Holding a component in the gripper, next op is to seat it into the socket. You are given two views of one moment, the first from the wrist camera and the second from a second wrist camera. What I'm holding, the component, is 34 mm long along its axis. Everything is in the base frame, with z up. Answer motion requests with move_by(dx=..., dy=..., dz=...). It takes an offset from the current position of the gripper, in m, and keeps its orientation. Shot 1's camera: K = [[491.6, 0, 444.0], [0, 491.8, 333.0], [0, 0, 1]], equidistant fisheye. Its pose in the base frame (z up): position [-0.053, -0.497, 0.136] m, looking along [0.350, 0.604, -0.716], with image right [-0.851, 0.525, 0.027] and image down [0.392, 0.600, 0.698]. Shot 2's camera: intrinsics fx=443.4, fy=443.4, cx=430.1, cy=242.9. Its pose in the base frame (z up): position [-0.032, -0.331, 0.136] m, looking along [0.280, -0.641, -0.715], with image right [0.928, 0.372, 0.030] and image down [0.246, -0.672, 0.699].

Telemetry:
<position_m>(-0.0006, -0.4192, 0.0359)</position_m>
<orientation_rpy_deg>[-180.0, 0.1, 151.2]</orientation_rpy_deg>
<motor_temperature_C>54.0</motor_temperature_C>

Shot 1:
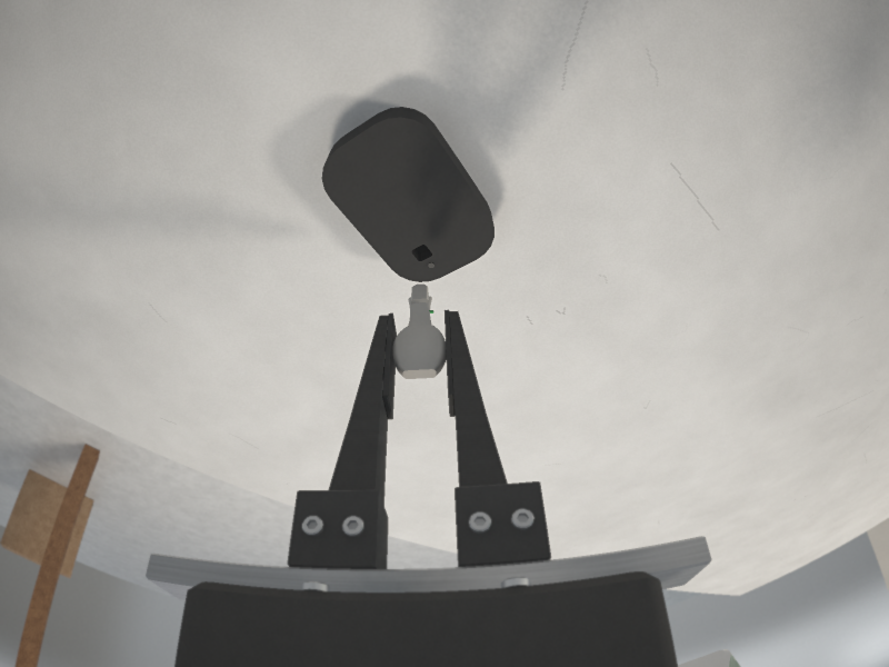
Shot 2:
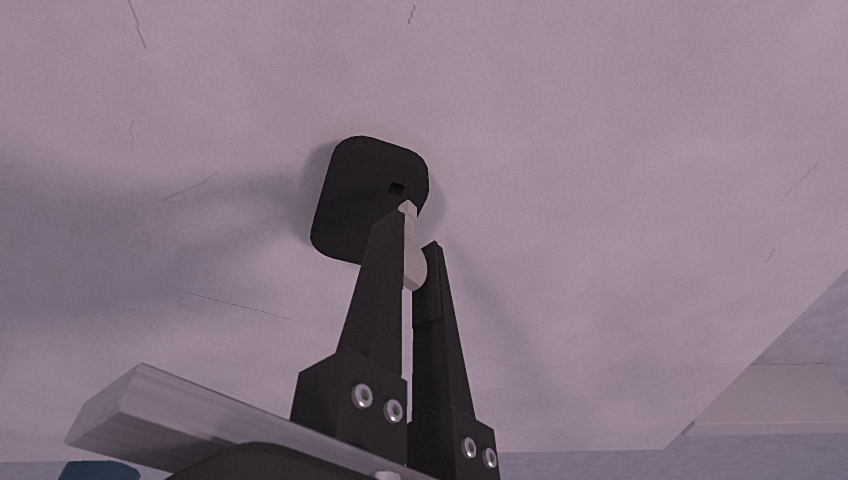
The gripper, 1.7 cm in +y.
move_by(dx=0.0000, dy=0.0170, dz=0.0000)
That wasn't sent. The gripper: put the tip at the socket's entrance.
move_by(dx=-0.0029, dy=-0.0038, dz=-0.0113)
